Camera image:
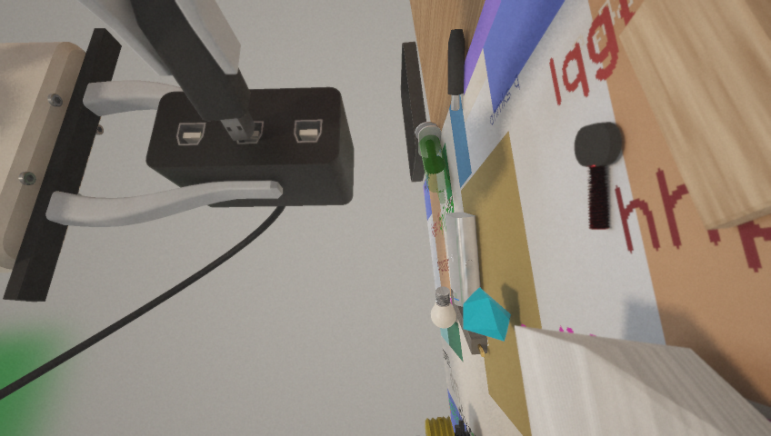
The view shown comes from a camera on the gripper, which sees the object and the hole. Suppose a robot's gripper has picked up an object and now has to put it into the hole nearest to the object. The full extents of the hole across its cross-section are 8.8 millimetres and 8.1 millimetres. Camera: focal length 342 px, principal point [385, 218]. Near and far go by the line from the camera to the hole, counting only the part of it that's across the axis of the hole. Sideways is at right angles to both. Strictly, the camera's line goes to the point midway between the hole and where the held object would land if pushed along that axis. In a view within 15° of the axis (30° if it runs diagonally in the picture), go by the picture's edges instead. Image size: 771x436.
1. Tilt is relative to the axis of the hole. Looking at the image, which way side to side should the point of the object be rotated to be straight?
Right

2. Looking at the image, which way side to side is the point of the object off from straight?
Left

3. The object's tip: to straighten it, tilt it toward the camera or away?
Away, by 10.7°.

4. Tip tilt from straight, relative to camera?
10.7° toward the camera.

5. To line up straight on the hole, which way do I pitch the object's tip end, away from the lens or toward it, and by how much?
Away from the lens, 10.7°

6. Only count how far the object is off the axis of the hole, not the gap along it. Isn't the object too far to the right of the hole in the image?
No
